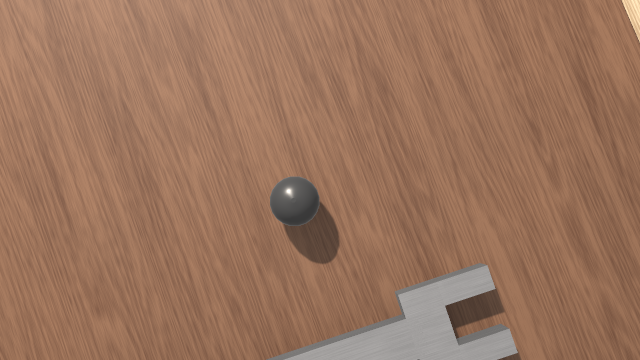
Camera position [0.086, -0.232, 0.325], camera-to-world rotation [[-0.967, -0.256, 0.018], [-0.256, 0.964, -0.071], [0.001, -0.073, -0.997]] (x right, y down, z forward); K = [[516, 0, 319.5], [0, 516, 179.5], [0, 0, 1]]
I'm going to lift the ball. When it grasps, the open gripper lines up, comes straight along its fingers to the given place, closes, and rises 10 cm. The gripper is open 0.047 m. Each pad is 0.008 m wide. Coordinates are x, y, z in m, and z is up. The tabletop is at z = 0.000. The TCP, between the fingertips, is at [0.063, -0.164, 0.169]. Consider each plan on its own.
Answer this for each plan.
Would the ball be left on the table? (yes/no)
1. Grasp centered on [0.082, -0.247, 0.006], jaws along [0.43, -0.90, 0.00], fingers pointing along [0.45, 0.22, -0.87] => yes
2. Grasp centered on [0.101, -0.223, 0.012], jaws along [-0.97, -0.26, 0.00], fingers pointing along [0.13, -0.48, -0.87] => yes
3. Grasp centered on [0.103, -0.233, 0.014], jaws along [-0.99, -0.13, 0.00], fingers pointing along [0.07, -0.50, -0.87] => no
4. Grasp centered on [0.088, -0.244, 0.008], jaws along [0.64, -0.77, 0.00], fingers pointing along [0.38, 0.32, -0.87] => yes
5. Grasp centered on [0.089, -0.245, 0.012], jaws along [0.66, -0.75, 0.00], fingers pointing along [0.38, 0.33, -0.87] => yes
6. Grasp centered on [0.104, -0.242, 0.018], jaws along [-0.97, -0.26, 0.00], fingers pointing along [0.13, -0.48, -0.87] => no
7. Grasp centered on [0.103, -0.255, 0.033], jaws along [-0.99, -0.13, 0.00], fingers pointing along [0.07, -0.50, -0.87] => yes
